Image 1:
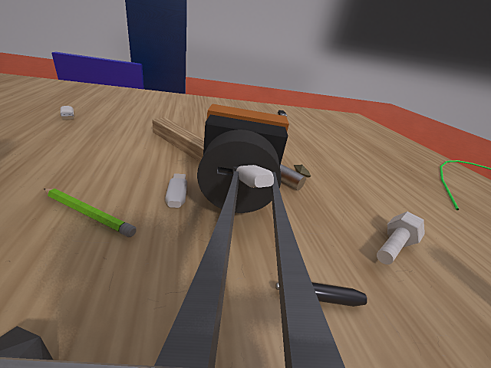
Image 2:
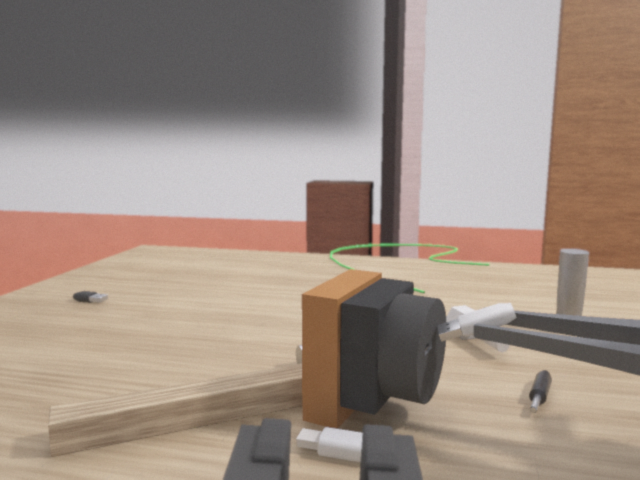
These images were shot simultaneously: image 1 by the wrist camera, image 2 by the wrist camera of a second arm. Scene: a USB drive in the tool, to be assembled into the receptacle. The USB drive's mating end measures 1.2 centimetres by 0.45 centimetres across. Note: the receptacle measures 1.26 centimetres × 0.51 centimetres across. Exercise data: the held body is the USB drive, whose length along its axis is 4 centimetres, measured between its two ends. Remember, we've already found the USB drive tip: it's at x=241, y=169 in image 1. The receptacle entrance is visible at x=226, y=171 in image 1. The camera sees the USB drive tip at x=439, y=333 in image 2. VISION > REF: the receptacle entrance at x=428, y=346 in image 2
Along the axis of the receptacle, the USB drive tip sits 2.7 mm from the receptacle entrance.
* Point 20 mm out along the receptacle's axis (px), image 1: x=222, y=187
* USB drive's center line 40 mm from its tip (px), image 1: x=264, y=180
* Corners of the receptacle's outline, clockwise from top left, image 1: x=217, y=166, x=236, y=169, x=235, y=176, x=216, y=173
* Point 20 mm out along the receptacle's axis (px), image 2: x=467, y=353
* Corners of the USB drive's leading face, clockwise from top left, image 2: x=437, y=325, x=439, y=332, x=441, y=342, x=438, y=334
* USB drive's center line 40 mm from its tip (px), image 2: x=513, y=310
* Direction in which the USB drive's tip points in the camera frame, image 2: [-0.91, 0.34, 0.23]
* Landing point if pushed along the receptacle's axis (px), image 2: x=434, y=332
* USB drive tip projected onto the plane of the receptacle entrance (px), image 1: x=242, y=167
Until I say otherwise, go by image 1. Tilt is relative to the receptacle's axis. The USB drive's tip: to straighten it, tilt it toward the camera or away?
Toward, by 23°.
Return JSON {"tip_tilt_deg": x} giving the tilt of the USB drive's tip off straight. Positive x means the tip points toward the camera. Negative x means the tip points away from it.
{"tip_tilt_deg": -23}
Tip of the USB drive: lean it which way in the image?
Right
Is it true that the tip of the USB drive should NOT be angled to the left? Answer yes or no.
yes
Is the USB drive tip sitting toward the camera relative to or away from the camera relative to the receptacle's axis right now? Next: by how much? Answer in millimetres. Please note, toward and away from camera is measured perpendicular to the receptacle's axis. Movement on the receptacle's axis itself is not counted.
Toward, 5 mm
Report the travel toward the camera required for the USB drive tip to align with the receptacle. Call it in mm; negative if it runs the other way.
-5
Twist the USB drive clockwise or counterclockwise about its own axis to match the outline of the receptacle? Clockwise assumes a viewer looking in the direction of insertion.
Clockwise
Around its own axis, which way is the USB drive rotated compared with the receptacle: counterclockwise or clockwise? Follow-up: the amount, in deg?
Counterclockwise, 9°
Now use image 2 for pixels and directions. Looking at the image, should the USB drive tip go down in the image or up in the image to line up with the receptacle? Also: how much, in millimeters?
Down, 8 mm
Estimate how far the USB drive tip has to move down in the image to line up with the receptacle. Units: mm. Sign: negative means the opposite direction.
+8
